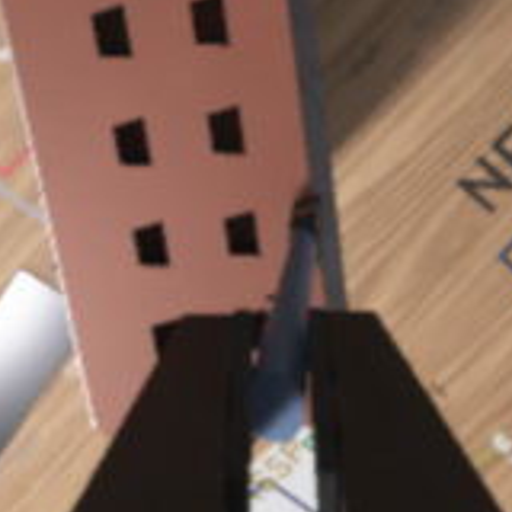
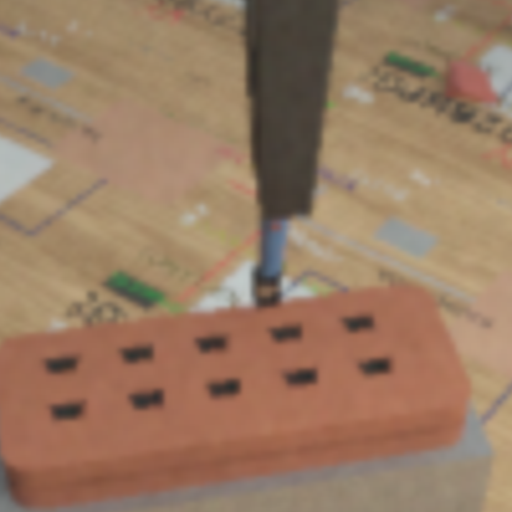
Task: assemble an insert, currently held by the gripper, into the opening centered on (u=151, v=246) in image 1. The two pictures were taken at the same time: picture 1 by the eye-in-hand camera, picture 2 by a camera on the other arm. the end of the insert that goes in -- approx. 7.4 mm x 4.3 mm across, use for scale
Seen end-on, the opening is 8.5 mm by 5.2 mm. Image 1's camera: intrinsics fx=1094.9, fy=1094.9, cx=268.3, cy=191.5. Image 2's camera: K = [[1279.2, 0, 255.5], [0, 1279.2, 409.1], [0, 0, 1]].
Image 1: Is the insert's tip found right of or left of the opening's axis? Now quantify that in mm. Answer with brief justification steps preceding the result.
Tip at (309, 213), opening at (151, 246)
Gap along the axis ≈ 0.5 mm
Pushed straight in, it lands at (309, 212)
Its miss has a component of 155.0 px right
Scale that way ≈ 6.23 px/mm
Offset = 155.0 / 6.23 = 24.9 mm
So: right, 24.9 mm
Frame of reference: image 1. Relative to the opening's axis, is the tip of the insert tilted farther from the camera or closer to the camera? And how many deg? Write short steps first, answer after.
Tip at (309, 213)
50 mm back along its center line: (277, 394)
If it were straight, that would be at (324, 380)
The difference has a component of 18.8 px farther from the camera
At about 7.37 px/mm, that's 18.8 / 7.37 = 2.6 mm
Its rear end leans asin(2.6 / 50) = 3° that way, so its tip points closer to the camera
So: closer, 3°
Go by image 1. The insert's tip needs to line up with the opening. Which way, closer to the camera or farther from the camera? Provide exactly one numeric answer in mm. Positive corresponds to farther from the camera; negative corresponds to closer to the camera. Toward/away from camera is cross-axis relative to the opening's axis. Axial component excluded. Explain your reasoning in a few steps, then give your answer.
Image 1: tip at (309, 213), opening at (151, 246)
Image 2: tip at (266, 301), opening at (300, 377)
Let g be the gap along the axis, d the offset away from image 1's camera, and s the offset to the right in image 1
s ≈ 24.9 mm
In image 1 it looks -10.6 mm out along the axis: 0.43 g + 0.89 d - 0.15 s = -10.6
In image 2 it looks 17.9 mm out along the axis: 0.7 g + 0.03 d + 0.72 s = 17.9
Solving: g = 0.3 mm, d = -7.9 mm
So: 7.9
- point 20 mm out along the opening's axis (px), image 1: (137, 303)
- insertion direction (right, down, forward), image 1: [0.00, -0.37, 0.93]
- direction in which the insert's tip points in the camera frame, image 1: [0.11, -0.41, 0.91]
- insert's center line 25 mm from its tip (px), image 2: (273, 228)
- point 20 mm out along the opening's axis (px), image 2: (303, 313)
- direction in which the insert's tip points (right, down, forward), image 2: [-0.05, 0.59, 0.80]
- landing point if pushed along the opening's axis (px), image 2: (266, 303)
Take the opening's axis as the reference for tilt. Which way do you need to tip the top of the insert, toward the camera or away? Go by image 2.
away
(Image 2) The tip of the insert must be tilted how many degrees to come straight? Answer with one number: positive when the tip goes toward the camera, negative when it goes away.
+6°
